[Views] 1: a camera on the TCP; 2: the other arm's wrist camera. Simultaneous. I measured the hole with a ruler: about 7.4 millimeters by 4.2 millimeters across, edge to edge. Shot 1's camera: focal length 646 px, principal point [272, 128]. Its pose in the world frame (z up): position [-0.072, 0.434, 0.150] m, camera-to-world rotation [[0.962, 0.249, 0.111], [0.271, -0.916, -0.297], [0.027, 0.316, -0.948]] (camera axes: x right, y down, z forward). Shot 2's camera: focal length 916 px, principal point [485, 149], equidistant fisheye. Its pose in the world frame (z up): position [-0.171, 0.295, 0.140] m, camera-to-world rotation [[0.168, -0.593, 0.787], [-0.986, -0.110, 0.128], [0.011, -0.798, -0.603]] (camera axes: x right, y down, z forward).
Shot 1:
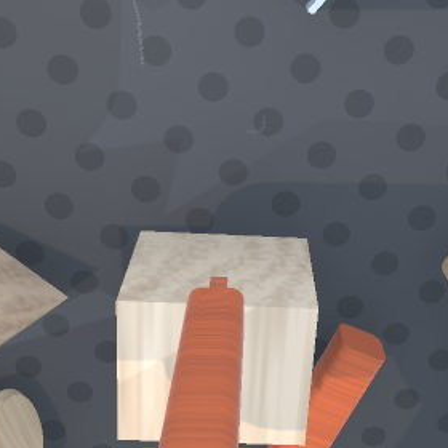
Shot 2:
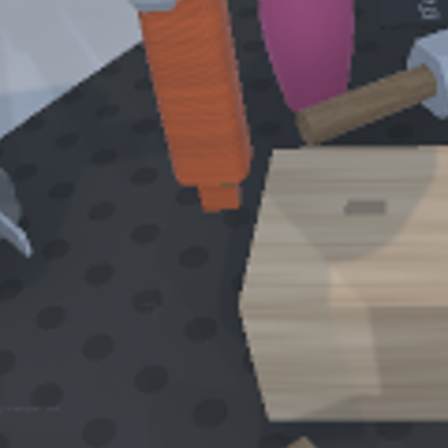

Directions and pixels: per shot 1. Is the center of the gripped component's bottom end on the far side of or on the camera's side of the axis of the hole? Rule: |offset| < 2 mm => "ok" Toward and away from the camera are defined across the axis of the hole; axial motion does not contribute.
camera's side

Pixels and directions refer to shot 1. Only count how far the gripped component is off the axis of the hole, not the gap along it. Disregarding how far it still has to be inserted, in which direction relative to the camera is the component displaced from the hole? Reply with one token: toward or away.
toward

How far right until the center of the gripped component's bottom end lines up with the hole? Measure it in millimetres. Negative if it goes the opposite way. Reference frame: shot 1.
3.5

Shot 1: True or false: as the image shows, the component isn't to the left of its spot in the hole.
False
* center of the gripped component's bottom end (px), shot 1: [219, 290]
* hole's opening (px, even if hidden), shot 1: [229, 382]
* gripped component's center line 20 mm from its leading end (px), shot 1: [211, 353]
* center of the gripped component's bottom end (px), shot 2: [222, 203]
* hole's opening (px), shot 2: [366, 206]
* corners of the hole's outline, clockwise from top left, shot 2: [346, 199], [386, 199], [385, 214], [345, 214]
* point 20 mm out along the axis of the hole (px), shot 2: [358, 117]
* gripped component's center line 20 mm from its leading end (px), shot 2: [203, 113]
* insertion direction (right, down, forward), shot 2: [-0.01, 0.80, 0.60]
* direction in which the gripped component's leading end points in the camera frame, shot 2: [-0.01, 0.79, 0.62]
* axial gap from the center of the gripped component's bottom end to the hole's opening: 3.7 mm
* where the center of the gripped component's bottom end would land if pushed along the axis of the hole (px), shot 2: [226, 219]
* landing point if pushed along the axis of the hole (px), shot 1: [220, 280]

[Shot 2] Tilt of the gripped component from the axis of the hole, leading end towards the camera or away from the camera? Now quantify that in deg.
0.8° away
